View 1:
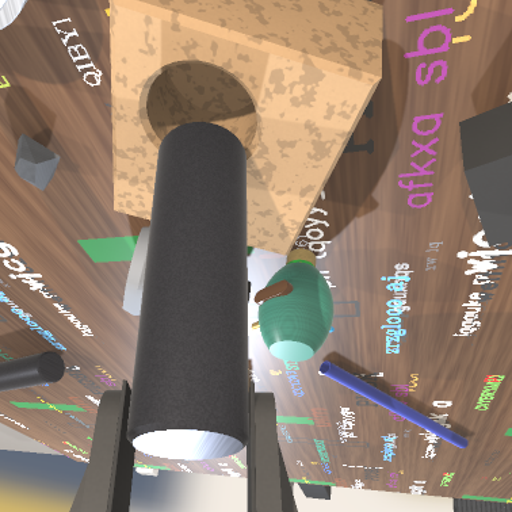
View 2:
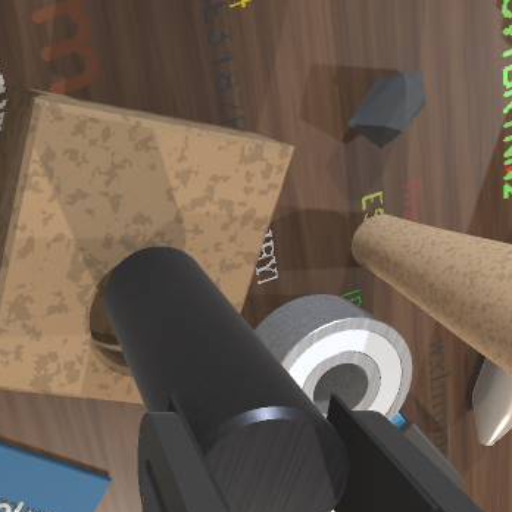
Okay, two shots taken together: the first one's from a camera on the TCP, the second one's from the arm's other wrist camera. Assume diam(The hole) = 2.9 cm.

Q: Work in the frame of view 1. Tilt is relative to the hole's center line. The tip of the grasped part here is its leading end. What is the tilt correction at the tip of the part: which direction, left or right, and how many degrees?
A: Right, 8°
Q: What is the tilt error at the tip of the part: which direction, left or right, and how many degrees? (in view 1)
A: Left, 8°
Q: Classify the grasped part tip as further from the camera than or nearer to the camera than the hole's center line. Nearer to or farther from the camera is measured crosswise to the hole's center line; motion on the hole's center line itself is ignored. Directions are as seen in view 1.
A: Further
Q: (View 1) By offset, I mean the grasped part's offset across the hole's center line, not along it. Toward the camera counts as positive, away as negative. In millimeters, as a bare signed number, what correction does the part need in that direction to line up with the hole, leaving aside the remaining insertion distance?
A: 7
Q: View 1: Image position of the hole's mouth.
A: (200, 122)
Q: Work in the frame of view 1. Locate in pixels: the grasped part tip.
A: (202, 157)
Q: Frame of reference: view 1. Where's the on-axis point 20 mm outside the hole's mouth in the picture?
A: (185, 178)
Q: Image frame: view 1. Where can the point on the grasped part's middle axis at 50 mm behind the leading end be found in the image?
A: (194, 318)
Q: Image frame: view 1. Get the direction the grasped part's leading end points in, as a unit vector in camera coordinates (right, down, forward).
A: [0.01, -0.89, 0.46]
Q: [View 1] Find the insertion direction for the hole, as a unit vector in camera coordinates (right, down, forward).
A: [0.15, -0.88, 0.45]
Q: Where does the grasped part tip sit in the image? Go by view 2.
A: (154, 294)
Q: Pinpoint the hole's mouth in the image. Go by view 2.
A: (150, 316)
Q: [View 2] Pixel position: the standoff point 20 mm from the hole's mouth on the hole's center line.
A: (181, 349)
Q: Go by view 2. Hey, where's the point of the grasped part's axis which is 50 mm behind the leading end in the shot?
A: (213, 392)
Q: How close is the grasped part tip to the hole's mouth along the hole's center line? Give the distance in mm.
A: 4 mm
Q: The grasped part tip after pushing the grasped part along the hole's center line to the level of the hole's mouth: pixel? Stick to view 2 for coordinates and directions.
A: (148, 288)
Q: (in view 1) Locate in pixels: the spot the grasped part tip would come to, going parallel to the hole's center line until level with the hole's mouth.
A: (205, 146)
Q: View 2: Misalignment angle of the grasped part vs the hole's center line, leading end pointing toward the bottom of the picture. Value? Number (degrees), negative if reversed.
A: 0
